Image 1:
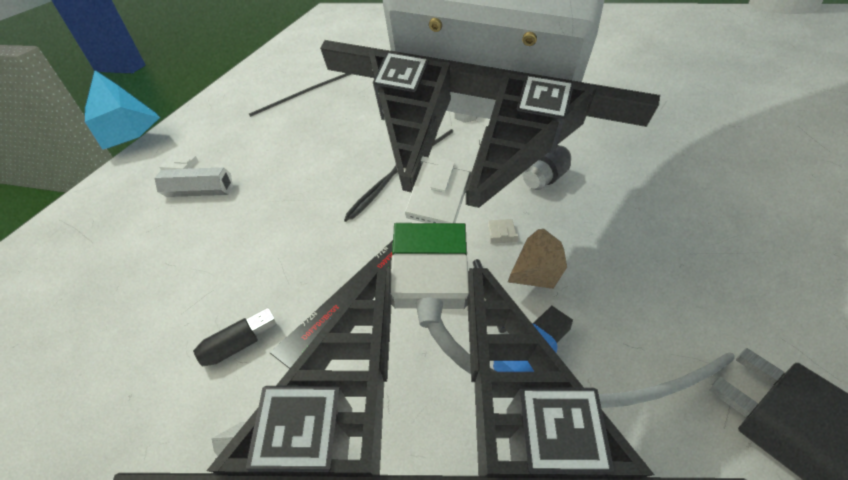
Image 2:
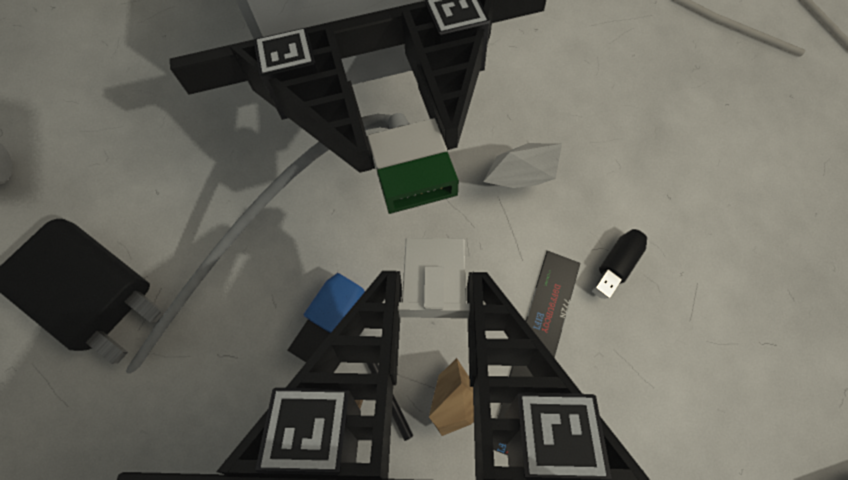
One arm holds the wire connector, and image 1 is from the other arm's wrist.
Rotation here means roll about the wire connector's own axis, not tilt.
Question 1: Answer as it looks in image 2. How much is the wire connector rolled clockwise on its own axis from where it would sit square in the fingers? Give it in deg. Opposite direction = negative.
0

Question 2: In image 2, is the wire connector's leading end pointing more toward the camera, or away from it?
away

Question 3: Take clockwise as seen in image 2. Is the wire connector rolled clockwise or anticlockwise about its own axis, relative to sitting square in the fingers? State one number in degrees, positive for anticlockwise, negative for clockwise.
0
